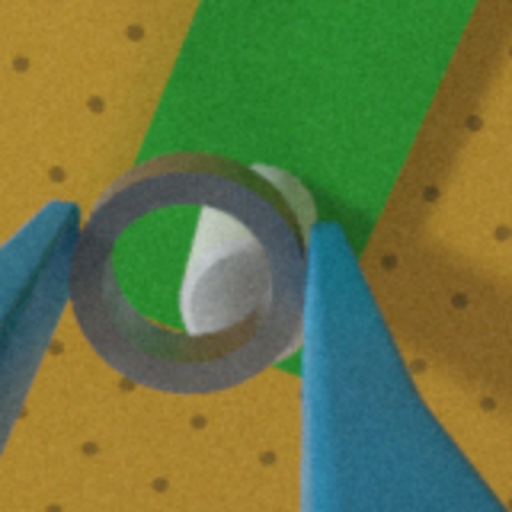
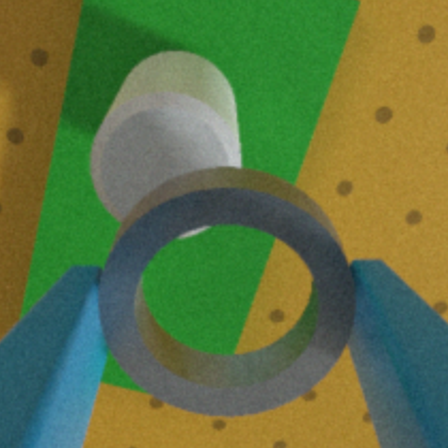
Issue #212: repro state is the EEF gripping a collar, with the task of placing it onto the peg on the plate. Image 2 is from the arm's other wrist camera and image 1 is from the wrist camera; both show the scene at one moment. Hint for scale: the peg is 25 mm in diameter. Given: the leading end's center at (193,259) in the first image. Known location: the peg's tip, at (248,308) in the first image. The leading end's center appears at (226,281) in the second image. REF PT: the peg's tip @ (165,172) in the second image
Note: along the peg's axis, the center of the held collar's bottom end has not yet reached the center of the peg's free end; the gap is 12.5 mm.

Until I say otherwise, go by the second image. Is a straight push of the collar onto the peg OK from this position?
No. Move the collar 10.9 mm left and 13.0 mm to the near side. Then push it straight on.
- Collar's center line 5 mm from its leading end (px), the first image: (190,272)
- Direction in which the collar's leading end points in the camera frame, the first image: [0.00, -0.18, 0.98]
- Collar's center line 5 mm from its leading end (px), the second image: (226,296)
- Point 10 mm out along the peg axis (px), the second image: (161,192)
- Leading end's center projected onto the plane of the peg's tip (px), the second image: (225,250)
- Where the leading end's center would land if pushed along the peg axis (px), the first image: (200,230)
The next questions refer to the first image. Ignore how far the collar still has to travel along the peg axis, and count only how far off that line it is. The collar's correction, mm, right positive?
10.9 mm
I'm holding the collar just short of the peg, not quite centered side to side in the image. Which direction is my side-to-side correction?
Rightward.
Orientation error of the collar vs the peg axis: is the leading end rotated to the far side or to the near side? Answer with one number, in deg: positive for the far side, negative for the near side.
0
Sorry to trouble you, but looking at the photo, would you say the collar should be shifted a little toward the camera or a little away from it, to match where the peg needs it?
away
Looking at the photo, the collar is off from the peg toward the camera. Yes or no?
Yes
